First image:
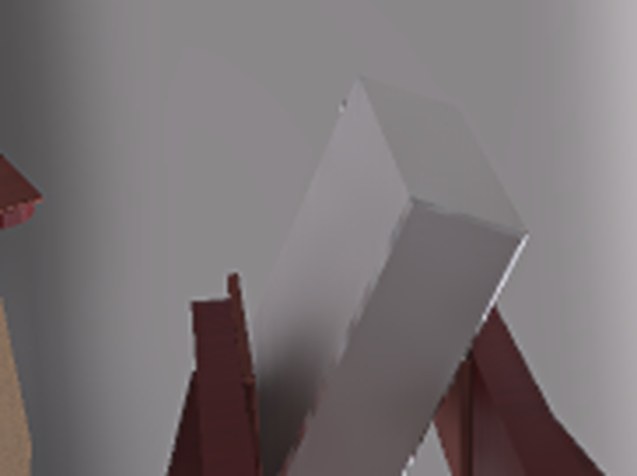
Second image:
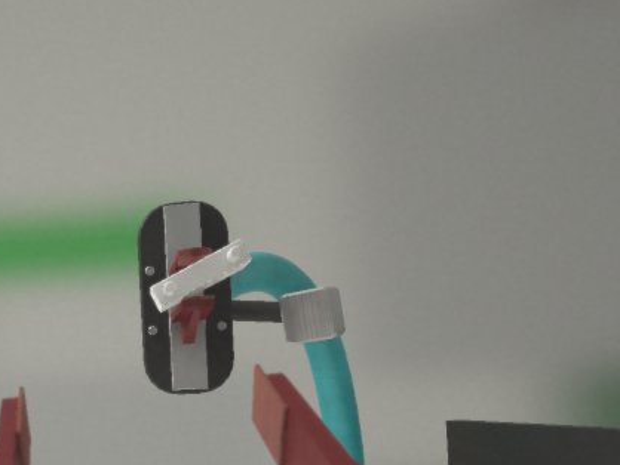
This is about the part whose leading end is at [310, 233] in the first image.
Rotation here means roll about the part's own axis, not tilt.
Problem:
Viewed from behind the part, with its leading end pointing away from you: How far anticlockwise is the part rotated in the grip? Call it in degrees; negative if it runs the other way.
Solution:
-25

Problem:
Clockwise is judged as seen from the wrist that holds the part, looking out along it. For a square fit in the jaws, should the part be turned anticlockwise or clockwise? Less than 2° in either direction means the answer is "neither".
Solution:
anticlockwise

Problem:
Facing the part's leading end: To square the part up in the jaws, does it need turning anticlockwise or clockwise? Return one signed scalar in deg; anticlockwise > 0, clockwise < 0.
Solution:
-25
